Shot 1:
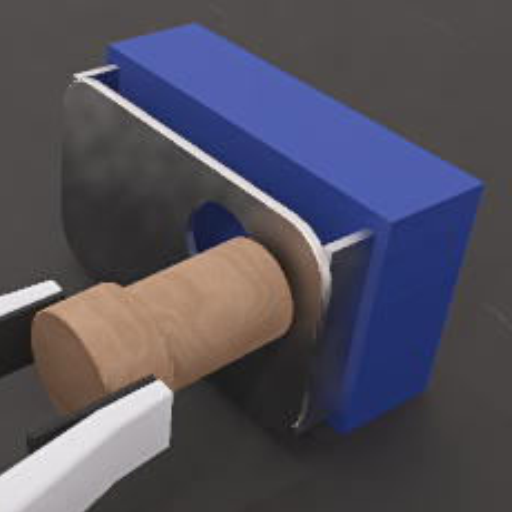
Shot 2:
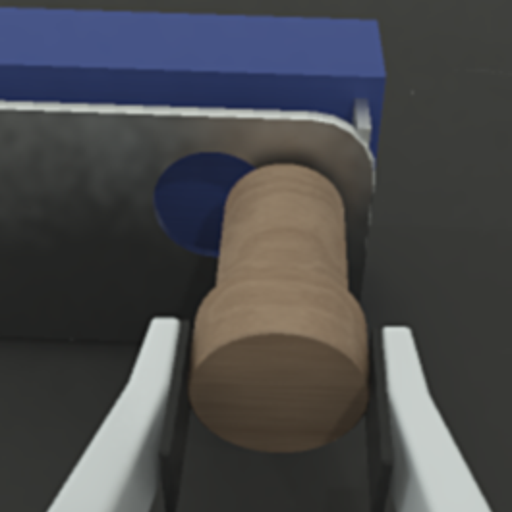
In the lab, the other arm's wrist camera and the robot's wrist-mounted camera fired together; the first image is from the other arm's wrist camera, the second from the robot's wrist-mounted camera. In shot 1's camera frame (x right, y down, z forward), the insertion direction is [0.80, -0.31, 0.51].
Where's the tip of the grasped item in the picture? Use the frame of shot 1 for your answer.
[255, 287]

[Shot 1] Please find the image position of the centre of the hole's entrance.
[220, 252]

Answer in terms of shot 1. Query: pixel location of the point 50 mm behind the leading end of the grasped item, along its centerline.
[99, 363]

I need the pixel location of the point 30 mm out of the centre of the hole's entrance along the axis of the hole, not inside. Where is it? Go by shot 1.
[131, 288]

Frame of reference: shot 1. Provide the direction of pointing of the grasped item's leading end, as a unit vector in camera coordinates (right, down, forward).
[0.80, -0.36, 0.48]

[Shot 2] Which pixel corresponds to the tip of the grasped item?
[284, 215]

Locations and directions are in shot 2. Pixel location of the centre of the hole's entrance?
[214, 206]

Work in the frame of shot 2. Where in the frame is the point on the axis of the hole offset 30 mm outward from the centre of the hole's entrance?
[202, 282]

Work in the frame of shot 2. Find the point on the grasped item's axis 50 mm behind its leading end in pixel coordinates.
[279, 364]

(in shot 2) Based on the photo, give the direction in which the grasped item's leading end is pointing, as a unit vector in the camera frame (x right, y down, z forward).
[0.03, -0.71, 0.70]

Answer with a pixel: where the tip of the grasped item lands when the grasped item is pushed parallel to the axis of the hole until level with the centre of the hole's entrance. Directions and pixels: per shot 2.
[284, 210]

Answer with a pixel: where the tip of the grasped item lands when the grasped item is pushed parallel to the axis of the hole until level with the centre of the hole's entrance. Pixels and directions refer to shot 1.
[261, 285]

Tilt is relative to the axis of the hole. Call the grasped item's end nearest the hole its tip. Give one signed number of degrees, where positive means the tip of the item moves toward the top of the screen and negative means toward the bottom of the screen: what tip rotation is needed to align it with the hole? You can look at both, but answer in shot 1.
-2.3

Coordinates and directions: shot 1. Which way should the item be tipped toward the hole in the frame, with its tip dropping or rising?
dropping

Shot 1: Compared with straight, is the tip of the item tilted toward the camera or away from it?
The tip is tilted 2.0° toward the camera.

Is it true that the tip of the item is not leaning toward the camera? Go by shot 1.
No

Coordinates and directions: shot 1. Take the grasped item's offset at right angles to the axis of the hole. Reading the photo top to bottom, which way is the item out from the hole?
Toward the bottom

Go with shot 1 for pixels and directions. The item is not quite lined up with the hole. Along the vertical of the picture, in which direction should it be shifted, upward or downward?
Upward

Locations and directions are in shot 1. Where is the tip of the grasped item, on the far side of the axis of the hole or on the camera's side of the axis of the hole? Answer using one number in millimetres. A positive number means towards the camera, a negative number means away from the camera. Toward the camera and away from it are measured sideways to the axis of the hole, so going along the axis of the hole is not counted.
11.7

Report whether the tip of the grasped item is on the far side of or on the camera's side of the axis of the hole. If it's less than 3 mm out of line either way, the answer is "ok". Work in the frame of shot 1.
Camera's side

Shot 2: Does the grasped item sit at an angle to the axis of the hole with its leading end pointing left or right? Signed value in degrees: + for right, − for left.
-0.5
